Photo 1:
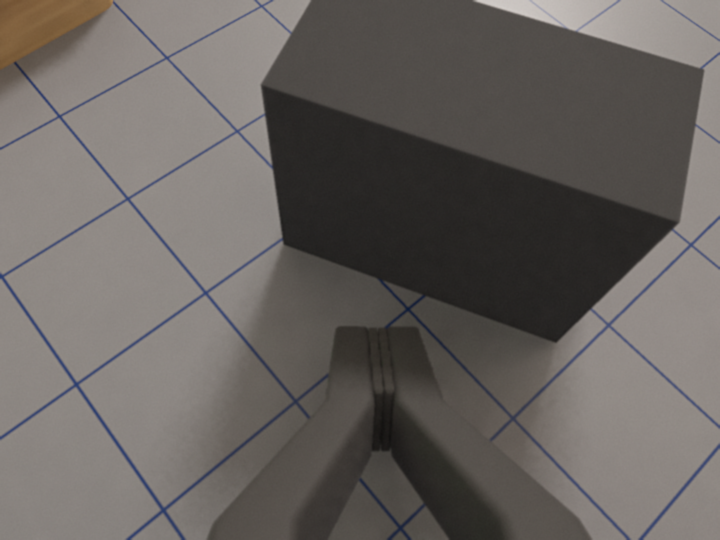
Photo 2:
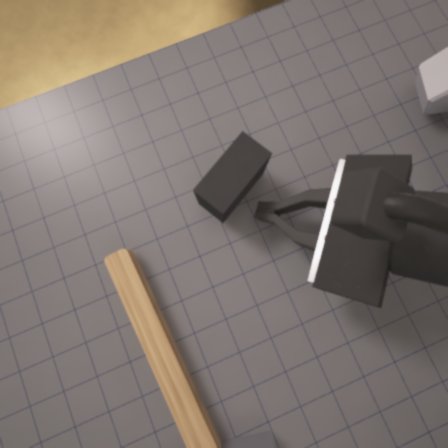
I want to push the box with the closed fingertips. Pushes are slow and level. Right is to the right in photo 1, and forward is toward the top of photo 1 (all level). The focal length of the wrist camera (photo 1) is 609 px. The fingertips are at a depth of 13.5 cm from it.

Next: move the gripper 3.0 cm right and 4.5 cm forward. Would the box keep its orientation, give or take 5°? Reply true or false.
false

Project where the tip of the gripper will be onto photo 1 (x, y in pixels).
(489, 188)

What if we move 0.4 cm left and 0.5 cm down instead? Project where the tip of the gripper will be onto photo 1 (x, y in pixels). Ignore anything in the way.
(357, 362)

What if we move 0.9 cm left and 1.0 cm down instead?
(335, 368)
